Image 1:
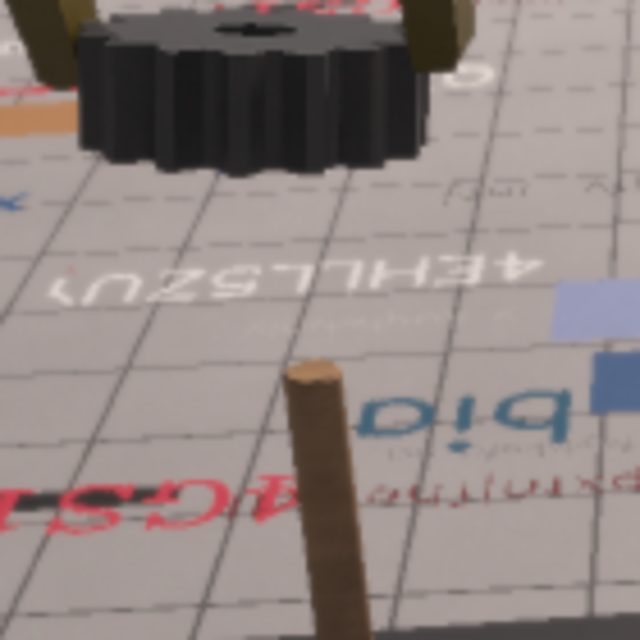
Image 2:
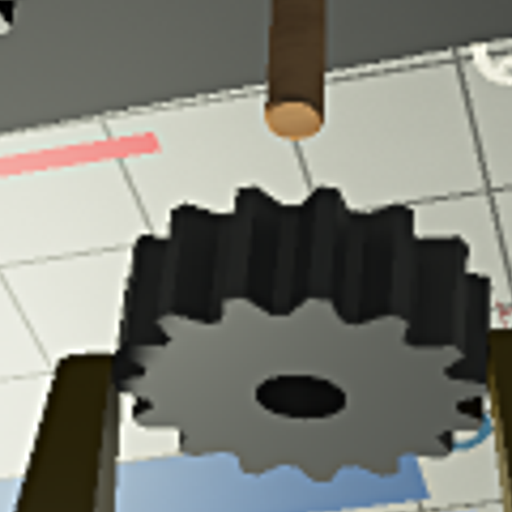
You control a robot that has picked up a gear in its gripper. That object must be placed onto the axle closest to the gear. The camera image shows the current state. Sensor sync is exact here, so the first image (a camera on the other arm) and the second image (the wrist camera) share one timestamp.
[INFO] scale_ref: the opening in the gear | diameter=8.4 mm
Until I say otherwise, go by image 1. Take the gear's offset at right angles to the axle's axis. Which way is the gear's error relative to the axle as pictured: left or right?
Left
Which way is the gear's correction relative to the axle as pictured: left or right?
Right
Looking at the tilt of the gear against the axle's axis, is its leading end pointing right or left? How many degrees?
Left, 7°
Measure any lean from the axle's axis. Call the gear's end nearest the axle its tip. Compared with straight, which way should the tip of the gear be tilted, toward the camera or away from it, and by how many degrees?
Away from the camera, 8°
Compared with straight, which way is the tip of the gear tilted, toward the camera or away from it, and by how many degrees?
Toward the camera, 8°
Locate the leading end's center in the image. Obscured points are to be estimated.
(254, 144)
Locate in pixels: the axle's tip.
(311, 370)
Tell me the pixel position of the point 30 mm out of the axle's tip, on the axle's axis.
(278, 97)
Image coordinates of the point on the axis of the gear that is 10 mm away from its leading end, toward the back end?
(255, 44)
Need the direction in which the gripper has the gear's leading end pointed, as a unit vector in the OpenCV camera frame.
[-0.04, 0.98, 0.20]
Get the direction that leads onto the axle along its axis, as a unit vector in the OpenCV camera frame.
[0.05, 0.93, 0.36]
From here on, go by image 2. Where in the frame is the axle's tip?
(294, 121)
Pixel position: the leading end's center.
(310, 290)
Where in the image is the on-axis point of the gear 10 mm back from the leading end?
(302, 383)
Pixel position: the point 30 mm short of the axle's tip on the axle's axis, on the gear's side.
(285, 338)
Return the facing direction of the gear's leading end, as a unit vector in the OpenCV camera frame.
[0.04, -0.87, 0.48]
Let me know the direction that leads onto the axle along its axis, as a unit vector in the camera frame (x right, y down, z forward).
[-0.02, -0.77, 0.64]
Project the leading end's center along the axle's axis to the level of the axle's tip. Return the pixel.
(315, 107)
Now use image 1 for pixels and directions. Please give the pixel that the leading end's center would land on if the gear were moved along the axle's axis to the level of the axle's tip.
(284, 377)
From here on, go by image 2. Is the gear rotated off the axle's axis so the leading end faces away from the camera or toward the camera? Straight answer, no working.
Toward
